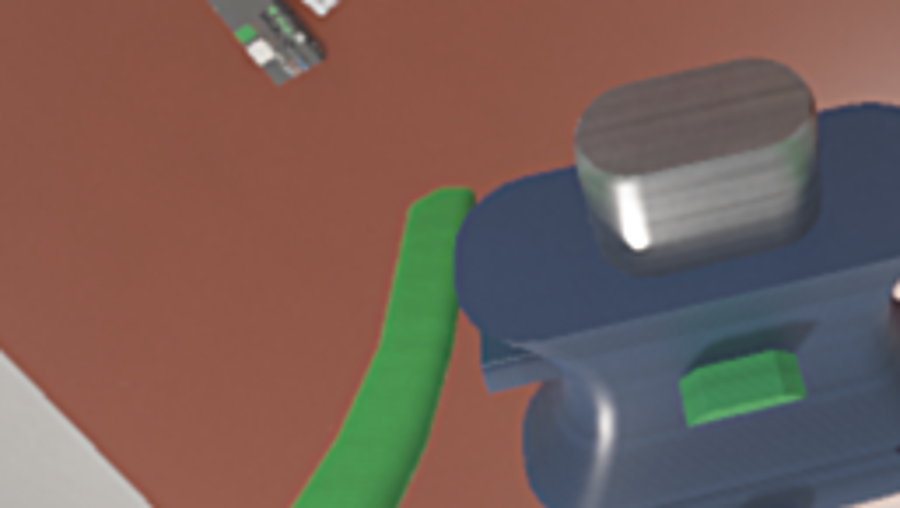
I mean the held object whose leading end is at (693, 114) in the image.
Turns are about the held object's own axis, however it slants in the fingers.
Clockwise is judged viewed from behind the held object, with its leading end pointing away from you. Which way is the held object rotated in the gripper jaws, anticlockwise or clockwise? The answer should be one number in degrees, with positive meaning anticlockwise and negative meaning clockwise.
-8.2

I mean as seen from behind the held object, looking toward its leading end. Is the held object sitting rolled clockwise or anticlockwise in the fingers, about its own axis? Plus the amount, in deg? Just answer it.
Clockwise, 8.2°
